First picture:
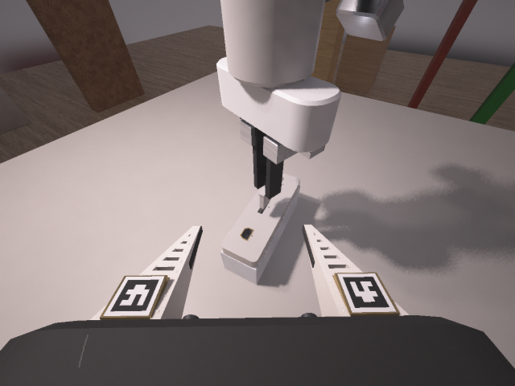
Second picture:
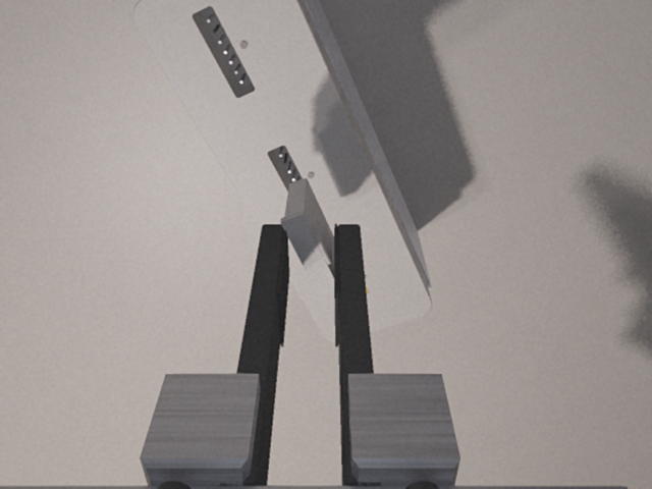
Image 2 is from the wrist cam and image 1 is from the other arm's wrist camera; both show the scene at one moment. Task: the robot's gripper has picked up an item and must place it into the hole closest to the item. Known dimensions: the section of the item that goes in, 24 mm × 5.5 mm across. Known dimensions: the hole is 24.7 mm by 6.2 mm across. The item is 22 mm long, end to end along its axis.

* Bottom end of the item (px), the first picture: (266, 200)
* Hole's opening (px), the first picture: (264, 205)
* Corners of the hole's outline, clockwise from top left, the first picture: (266, 197), (271, 199), (262, 214), (257, 212)
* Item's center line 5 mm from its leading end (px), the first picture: (266, 197)
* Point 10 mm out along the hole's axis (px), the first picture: (264, 200)
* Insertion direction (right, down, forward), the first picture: [0.01, 0.68, 0.73]
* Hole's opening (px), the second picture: (293, 182)
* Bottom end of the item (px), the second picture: (314, 215)
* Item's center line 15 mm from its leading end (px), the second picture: (312, 243)
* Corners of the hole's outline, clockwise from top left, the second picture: (266, 152), (284, 144), (319, 210), (301, 216)
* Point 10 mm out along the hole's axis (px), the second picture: (292, 197)
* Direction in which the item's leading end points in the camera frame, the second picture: [0.01, -0.55, 0.83]
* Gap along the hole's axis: 16.1 mm
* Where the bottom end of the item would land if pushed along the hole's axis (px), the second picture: (314, 188)
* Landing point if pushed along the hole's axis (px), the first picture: (266, 210)
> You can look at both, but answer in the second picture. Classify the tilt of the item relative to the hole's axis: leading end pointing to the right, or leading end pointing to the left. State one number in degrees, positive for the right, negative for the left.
+1
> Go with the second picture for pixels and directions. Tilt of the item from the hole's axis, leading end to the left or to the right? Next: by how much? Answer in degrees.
Right, 1°
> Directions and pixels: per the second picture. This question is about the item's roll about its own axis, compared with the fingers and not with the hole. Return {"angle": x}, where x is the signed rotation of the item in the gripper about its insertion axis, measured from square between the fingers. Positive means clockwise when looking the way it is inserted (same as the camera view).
{"angle": -22}
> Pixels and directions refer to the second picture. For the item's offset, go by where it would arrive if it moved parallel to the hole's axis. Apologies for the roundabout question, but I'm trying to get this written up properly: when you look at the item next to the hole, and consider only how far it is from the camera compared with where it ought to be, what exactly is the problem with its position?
It's too far from the camera
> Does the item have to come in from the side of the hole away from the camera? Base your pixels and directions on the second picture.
Yes
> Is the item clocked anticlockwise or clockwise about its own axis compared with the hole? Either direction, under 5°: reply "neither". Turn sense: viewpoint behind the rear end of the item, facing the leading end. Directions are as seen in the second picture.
neither
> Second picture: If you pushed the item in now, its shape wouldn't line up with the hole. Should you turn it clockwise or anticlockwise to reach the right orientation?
Turn it anticlockwise.
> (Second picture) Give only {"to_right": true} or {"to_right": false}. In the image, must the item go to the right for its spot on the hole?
{"to_right": false}
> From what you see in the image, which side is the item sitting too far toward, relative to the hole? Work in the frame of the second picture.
The right
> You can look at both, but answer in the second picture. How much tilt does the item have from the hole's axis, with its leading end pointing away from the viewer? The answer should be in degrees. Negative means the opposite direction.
0
